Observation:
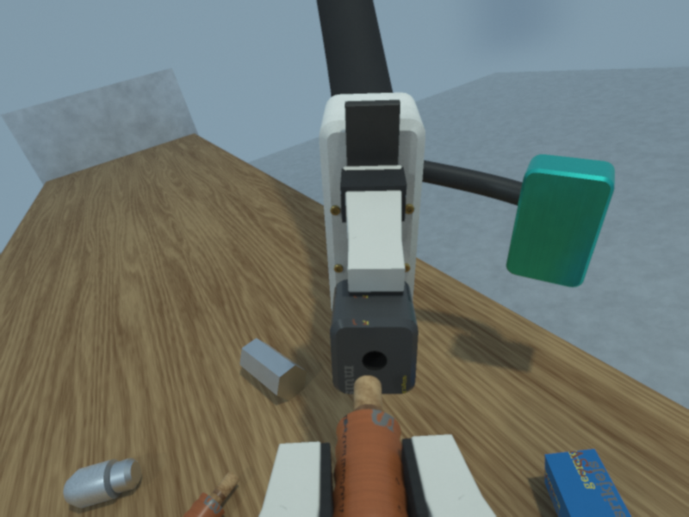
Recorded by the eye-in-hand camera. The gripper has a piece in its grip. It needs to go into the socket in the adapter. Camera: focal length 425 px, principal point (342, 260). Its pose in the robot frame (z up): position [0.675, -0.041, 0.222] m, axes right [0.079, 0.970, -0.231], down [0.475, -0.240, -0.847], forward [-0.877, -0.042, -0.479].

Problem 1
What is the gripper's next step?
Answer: Move the piece 2.4 mm right and 2.8 mm away from the camera. Then push it straight in.

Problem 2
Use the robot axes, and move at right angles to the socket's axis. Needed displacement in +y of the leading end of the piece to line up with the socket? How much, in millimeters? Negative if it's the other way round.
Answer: 1.9

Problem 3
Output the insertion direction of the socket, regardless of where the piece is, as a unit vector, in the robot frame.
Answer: [-0.99, 0.11, -0.04]

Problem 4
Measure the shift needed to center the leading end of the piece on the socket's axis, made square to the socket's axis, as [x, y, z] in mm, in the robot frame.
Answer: [0.3, 1.9, -3.2]

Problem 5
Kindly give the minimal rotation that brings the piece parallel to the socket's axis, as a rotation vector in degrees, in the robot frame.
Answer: [0, 0, 0]
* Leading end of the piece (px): (367, 385)
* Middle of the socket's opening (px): (374, 360)
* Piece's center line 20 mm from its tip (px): (368, 440)
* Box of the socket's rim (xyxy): [362, 350, 387, 370]
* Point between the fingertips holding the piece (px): (366, 466)
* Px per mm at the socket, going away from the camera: 2.3
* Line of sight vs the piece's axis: 44°
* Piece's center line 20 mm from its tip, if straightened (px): (368, 440)
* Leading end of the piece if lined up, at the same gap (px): (375, 392)
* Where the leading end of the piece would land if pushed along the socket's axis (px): (367, 354)
